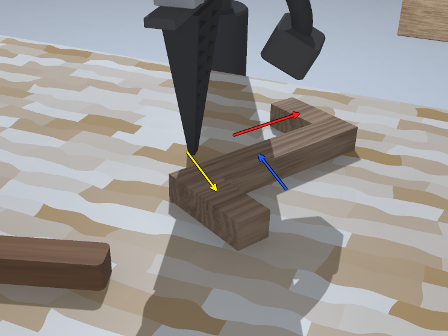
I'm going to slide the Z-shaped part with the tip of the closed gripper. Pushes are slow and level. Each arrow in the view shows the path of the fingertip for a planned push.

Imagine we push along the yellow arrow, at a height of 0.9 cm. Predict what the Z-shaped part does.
It slides, and turns counterclockwise by about 15° (seen from above).
